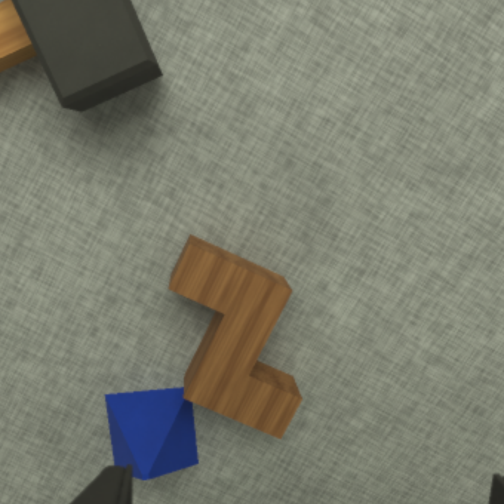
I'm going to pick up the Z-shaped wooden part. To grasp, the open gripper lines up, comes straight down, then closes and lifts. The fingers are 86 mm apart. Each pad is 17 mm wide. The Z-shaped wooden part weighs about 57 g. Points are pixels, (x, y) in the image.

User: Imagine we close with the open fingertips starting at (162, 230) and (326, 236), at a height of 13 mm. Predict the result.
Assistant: It slips out as the fingers close.
